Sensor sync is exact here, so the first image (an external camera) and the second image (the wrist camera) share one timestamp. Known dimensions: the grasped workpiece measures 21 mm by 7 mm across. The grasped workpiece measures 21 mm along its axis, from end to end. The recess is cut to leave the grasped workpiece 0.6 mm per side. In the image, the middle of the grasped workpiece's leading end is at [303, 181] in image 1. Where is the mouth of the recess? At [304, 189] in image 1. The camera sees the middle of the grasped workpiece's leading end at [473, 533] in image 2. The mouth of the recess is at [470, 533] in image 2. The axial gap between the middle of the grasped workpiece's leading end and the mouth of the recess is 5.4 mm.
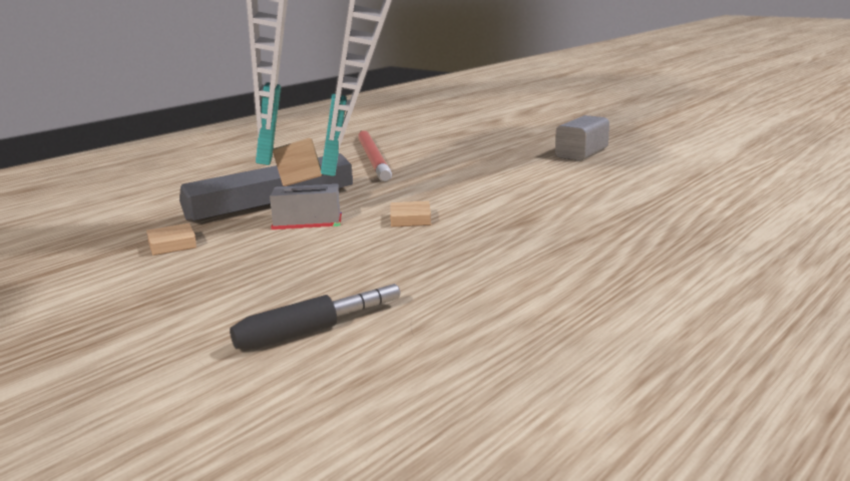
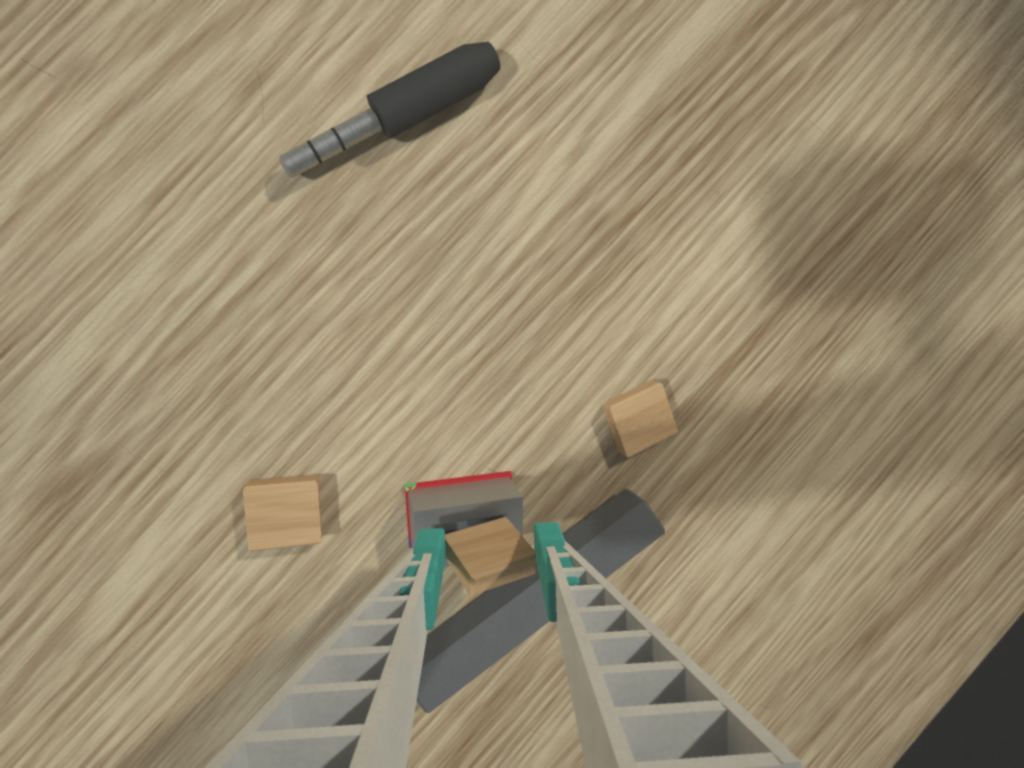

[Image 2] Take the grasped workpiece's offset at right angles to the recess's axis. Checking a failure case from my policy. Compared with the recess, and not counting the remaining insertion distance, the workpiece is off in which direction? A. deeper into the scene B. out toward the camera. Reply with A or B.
B
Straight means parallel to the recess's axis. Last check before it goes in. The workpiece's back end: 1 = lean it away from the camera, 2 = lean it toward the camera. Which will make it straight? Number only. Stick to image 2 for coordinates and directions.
2
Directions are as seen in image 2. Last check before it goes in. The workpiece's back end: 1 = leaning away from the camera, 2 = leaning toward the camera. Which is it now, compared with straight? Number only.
1
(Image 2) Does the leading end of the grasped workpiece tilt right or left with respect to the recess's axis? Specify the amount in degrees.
left, 9°
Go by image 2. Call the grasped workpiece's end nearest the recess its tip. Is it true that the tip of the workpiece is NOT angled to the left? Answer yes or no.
no
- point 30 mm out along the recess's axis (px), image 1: [299, 133]
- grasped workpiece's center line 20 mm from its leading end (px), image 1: [292, 144]
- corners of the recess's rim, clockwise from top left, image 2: [434, 527], [504, 516], [504, 540], [436, 550]
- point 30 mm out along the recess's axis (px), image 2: [493, 587]
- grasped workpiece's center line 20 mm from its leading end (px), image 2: [504, 574]
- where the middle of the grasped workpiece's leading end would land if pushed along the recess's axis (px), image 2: [470, 525]
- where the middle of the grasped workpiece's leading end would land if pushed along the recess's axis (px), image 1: [304, 191]
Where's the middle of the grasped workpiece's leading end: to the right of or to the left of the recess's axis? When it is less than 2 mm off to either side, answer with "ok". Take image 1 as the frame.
ok
